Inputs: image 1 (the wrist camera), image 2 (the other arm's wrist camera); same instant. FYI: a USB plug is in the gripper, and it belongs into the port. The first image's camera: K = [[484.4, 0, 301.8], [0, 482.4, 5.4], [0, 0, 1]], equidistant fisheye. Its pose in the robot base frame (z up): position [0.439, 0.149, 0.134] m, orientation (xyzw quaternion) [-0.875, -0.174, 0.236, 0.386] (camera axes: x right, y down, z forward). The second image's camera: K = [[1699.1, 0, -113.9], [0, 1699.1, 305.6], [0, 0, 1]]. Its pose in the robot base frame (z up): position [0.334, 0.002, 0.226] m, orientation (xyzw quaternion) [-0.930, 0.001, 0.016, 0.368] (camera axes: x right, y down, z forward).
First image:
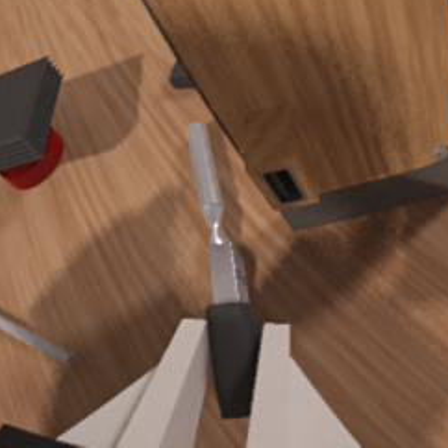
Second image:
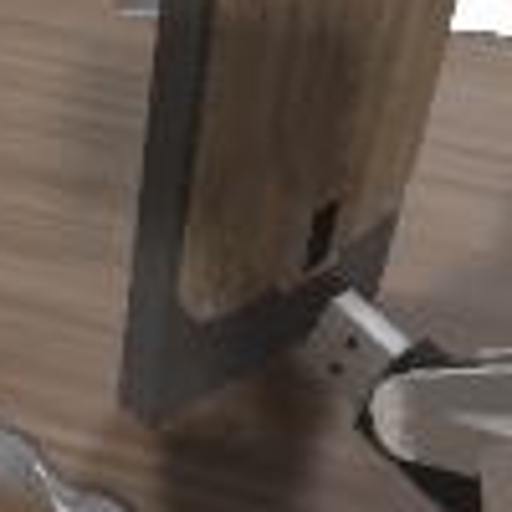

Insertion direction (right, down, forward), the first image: [-0.09, -0.59, 0.80]
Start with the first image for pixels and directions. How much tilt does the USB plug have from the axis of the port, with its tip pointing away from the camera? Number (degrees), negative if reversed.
-7
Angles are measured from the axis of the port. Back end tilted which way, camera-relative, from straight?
Away from the camera.
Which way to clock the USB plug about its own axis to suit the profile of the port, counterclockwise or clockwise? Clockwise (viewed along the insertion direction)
Counterclockwise
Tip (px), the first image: (226, 251)
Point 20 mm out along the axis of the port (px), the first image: (291, 277)
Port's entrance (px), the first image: (284, 187)
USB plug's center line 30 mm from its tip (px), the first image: (247, 402)
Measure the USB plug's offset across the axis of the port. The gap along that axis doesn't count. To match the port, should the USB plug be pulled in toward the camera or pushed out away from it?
Pulled in
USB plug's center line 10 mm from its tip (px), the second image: (377, 371)
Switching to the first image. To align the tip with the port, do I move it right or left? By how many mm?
Right, 11.8 mm
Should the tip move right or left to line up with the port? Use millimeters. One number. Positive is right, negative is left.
+11.8
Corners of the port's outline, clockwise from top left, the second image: (314, 211), (340, 196), (326, 259), (301, 274)
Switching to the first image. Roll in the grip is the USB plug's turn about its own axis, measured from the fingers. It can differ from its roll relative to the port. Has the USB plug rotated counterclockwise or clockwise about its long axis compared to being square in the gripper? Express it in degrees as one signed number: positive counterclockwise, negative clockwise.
+4
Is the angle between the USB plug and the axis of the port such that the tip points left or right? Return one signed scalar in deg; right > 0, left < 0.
-5
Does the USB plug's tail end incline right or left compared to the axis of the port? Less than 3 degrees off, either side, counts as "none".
Right
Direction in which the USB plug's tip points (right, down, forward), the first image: [-0.17, -0.68, 0.71]
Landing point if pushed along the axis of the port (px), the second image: (258, 269)
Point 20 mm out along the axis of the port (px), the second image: (424, 317)
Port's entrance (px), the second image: (320, 236)
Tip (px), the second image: (323, 322)
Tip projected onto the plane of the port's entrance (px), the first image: (226, 197)
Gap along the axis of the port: 12.8 mm
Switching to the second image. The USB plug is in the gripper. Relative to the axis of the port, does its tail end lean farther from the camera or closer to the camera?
Farther
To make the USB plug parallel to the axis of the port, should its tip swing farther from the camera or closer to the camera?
Farther
